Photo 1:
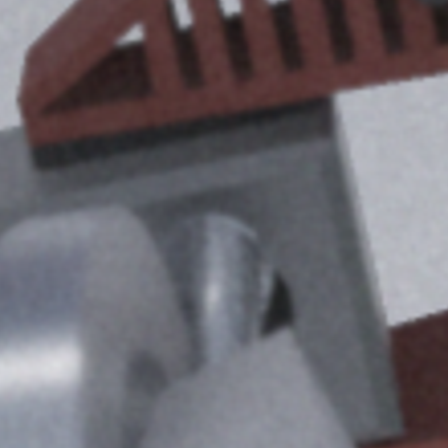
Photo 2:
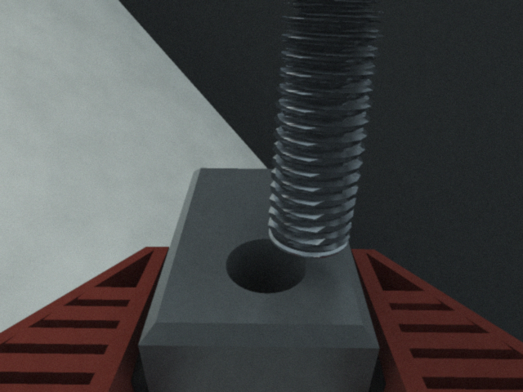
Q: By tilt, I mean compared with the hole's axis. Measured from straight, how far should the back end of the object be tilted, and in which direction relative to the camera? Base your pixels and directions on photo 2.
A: 5°, toward the camera

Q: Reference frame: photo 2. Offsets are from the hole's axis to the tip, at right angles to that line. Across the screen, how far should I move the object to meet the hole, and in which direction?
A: 3.9 mm to the left
